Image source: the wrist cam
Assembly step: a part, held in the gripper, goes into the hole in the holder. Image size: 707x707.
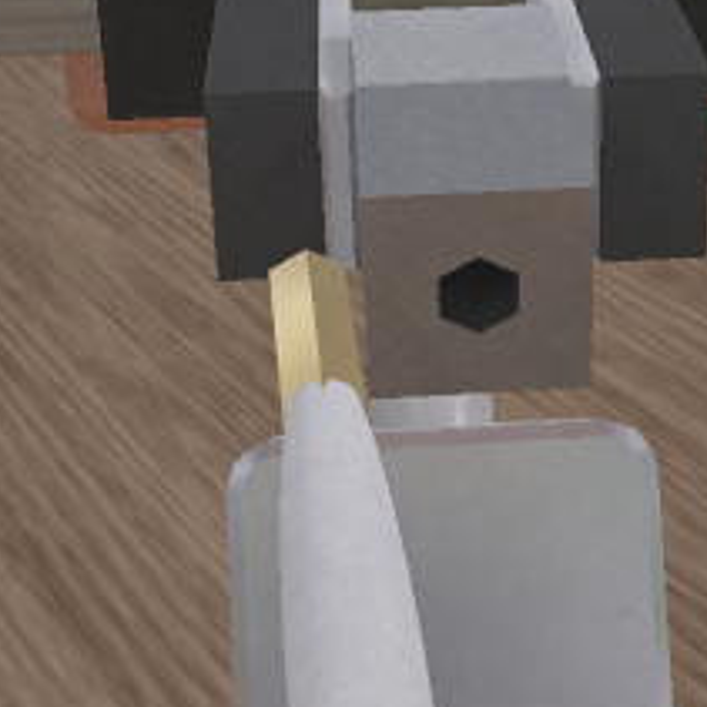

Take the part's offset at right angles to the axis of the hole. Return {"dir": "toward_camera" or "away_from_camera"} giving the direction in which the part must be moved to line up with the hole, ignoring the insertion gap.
{"dir": "away_from_camera"}
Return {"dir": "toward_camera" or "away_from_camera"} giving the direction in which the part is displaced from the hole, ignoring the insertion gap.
{"dir": "toward_camera"}
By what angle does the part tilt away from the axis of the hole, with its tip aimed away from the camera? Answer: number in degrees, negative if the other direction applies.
0
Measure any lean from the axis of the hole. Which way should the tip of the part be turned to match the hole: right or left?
Right
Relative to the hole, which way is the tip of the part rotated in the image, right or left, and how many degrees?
Left, 4 degrees
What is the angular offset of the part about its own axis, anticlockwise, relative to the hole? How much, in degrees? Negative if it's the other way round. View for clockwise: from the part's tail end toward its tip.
0
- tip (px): (307, 283)
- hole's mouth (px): (478, 295)
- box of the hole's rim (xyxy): [440, 260, 517, 330]
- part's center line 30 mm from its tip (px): (355, 672)
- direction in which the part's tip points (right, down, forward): [-0.16, -0.50, 0.85]
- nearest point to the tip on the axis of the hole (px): (482, 323)
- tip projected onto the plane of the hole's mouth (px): (307, 256)
